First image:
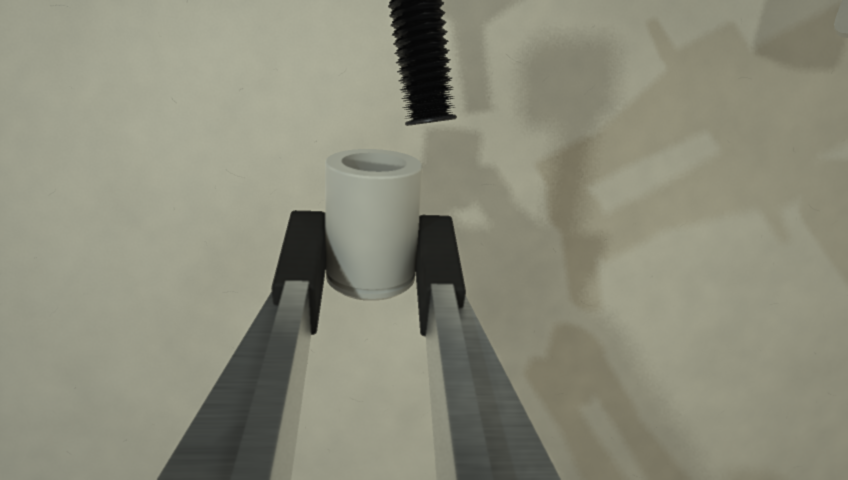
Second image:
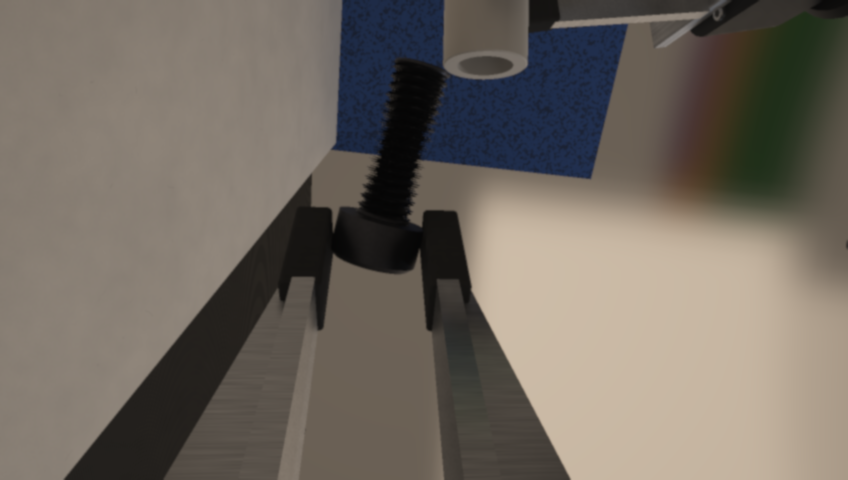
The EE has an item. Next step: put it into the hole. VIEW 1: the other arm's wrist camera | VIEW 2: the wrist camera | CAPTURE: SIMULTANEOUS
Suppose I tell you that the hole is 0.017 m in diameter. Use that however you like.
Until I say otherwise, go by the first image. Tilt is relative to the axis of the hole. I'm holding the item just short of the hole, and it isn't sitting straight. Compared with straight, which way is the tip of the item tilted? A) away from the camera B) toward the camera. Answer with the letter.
B
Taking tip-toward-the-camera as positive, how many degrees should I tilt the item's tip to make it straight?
-13 degrees
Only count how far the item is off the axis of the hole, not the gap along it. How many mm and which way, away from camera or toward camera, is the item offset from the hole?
21 mm away from the camera.
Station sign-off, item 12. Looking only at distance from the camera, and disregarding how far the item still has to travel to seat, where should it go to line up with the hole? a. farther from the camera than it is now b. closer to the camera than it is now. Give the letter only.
b
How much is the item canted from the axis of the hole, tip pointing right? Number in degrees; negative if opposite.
+11
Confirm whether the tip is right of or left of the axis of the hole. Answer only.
Right
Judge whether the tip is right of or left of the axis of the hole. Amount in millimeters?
15 mm right
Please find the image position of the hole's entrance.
(374, 161)
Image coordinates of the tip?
(431, 122)
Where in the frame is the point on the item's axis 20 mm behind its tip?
(422, 51)
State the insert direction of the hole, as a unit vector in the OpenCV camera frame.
[-0.07, 0.91, 0.42]
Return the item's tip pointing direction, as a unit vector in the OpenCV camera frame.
[0.13, 0.97, 0.21]
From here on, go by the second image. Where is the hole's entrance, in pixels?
(485, 66)
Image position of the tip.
(422, 66)
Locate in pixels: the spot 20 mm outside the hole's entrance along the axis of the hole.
(483, 131)
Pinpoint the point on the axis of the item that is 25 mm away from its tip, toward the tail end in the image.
(399, 156)
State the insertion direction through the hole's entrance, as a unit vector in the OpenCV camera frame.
[0.02, -1.00, 0.02]
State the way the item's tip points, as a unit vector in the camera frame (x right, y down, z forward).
[0.26, -0.95, -0.14]
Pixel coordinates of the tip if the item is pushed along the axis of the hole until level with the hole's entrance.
(423, 42)
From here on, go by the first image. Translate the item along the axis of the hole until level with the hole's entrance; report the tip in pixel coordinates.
(429, 144)
